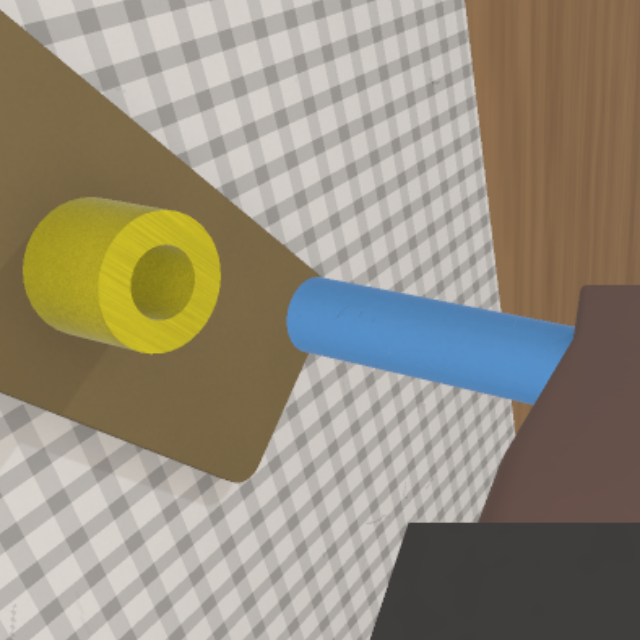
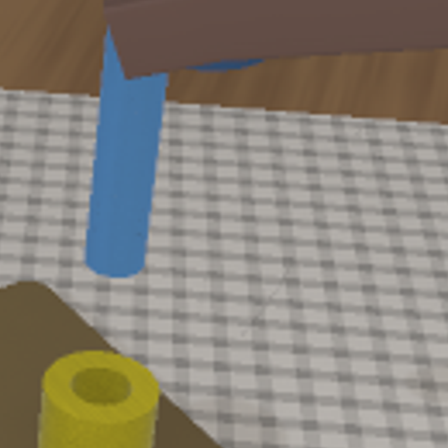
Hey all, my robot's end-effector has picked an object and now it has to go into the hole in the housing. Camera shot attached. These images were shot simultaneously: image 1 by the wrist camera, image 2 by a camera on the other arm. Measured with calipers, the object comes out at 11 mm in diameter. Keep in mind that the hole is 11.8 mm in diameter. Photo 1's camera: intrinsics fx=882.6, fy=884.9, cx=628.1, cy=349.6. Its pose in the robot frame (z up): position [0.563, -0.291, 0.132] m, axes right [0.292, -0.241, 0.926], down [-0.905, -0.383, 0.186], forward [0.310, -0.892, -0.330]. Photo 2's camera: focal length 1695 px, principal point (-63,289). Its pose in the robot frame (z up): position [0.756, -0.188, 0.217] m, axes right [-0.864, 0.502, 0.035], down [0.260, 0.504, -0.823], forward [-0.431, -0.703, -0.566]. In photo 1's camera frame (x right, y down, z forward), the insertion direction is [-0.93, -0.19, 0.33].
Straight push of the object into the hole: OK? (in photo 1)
Yes. It's lined up and straight, so push it straight in.
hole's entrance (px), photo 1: (164,282)
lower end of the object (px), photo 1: (314,314)
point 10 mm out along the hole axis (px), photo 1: (214,293)
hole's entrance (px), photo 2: (101,386)
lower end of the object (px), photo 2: (114,260)
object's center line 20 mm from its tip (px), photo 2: (124,165)
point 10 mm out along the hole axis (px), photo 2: (106,343)
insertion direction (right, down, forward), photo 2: [-0.03, 0.82, 0.57]
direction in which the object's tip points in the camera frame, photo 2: [-0.03, 0.82, 0.57]
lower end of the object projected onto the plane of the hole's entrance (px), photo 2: (100,385)
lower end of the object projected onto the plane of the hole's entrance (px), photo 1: (165,282)
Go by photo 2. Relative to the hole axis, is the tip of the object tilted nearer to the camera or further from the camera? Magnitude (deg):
0 deg
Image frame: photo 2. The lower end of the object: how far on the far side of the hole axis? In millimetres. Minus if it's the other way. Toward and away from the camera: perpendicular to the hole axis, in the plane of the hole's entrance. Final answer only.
0.1
